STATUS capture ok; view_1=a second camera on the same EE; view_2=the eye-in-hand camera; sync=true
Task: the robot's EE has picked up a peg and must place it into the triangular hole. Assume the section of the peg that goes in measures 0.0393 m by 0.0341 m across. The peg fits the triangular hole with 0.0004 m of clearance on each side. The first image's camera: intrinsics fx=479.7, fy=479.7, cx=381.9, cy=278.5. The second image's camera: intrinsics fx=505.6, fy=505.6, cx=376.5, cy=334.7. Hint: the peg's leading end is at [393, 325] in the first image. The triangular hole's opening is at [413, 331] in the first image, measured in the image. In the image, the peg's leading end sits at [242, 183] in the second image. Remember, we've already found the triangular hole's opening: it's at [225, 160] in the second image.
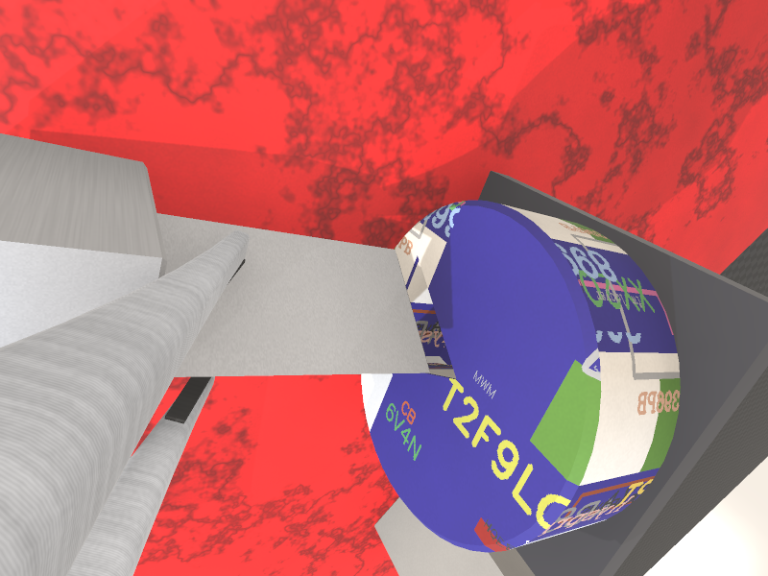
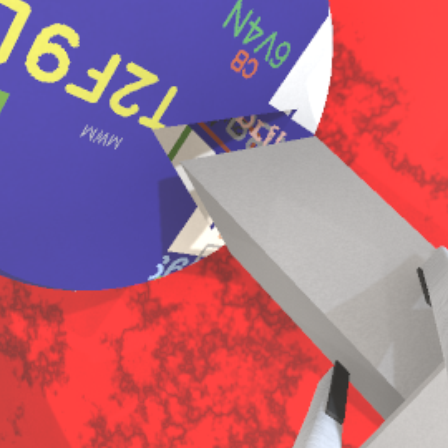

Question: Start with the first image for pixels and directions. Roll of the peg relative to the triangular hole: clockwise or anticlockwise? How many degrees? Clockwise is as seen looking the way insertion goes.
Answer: 0 degrees
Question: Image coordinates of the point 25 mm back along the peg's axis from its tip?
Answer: [317, 321]
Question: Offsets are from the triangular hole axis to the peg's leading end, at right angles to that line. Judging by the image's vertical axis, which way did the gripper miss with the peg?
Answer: Up
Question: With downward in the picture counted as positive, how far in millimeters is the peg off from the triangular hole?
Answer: -1.5 mm
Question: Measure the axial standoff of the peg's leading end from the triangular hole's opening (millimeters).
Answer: 7.4
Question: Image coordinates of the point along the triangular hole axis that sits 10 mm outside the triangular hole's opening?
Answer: [386, 330]
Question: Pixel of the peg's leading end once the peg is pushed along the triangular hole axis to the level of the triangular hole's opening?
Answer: [413, 326]
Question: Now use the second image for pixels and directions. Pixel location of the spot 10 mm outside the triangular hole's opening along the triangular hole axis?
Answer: [250, 185]
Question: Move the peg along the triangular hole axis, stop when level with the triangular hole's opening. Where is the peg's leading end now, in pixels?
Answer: [224, 165]
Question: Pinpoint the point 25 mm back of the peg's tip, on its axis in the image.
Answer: [308, 250]
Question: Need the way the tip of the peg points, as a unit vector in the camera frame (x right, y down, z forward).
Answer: [-0.68, -0.70, 0.23]
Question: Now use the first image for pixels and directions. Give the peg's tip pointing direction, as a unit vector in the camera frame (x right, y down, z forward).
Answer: [0.84, 0.09, 0.54]
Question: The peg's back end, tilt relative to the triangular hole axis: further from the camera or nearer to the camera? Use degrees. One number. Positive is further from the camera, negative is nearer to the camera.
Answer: 0
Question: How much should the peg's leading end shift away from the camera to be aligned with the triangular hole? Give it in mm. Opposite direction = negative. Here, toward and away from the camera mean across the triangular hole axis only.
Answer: -0.1
